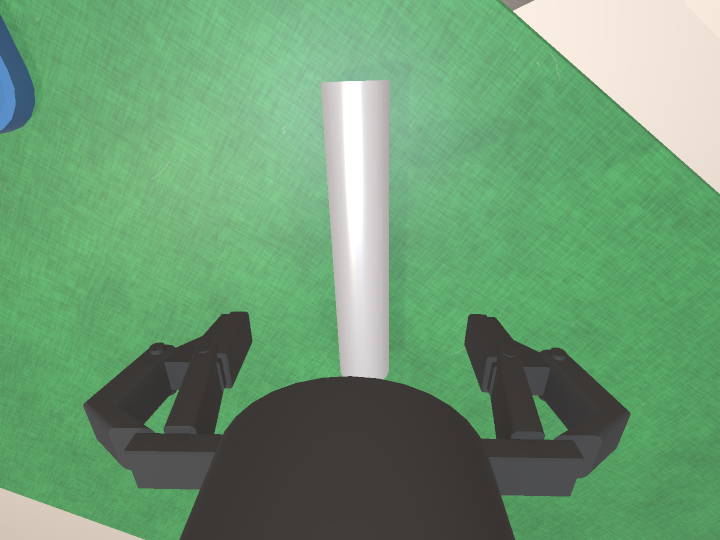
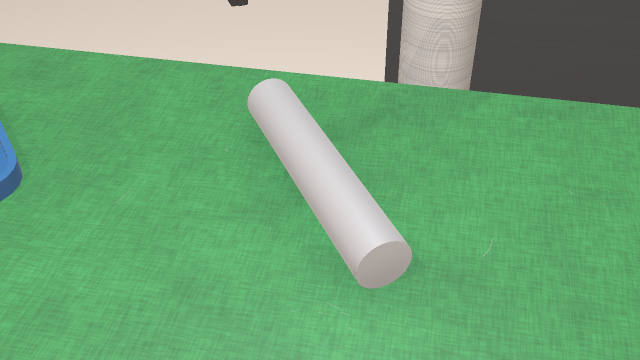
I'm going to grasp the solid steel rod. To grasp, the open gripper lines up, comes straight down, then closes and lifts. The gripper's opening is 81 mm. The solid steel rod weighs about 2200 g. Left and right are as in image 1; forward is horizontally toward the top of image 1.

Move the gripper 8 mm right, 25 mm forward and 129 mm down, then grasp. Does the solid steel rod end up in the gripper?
No.
